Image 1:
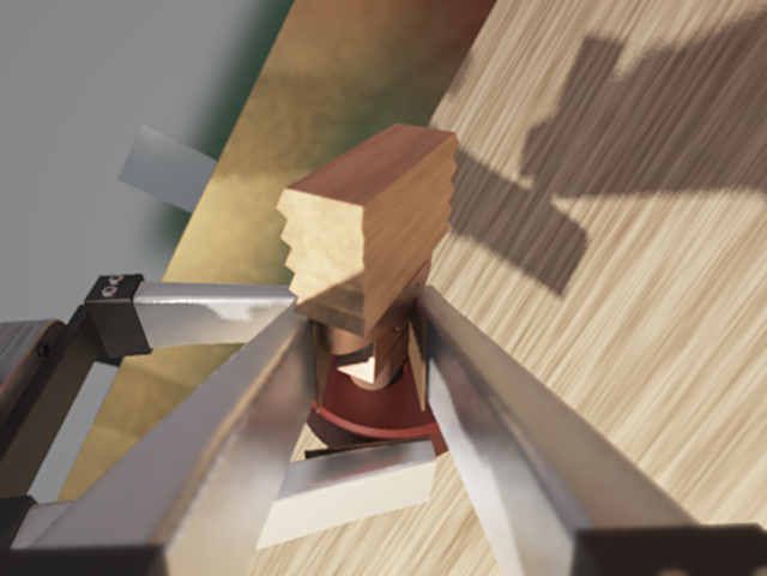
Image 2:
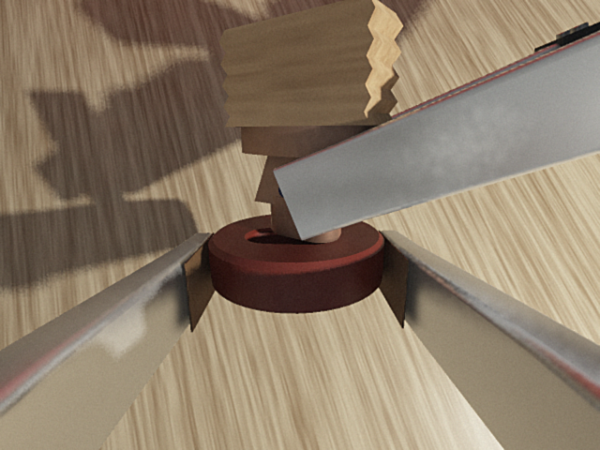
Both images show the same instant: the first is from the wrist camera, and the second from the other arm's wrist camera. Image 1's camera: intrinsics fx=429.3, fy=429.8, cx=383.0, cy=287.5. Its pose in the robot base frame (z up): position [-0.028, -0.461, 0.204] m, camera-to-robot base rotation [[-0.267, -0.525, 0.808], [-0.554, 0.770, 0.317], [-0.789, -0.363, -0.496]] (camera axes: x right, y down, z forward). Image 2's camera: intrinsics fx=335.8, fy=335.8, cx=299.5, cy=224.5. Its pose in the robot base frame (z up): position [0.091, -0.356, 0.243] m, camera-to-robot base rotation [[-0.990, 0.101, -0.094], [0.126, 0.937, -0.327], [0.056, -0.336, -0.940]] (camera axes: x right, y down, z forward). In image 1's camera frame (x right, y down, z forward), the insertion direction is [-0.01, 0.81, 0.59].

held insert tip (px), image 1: x=381, y=360
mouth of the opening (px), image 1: x=376, y=350
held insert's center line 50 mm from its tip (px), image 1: x=382, y=231
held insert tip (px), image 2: x=304, y=233
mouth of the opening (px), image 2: x=290, y=235
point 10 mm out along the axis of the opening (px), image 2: x=289, y=209
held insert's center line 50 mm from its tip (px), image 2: x=304, y=92
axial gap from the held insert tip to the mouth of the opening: 0.3 mm
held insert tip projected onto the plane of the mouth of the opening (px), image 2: x=304, y=234
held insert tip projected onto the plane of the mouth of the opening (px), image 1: x=381, y=360

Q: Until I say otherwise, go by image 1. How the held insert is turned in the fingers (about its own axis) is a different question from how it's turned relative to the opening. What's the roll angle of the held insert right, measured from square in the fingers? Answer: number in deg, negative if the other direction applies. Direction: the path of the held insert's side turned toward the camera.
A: -29

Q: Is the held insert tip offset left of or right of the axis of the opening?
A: right

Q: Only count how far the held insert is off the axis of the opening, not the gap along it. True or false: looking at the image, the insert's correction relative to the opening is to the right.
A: False

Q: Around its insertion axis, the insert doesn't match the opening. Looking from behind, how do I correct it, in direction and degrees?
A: Counter-clockwise by 29°

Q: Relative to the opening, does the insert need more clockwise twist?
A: No.

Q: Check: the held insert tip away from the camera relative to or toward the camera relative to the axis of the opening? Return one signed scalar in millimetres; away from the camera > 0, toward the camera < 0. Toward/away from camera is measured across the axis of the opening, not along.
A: -5.3

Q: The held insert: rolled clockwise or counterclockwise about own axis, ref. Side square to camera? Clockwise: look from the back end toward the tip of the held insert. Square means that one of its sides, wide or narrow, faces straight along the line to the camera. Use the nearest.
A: clockwise

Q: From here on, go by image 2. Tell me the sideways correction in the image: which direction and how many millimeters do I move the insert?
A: Left, 5.5 mm

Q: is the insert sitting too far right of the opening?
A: yes

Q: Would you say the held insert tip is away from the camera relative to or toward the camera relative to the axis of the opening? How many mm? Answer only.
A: away, 1.0 mm
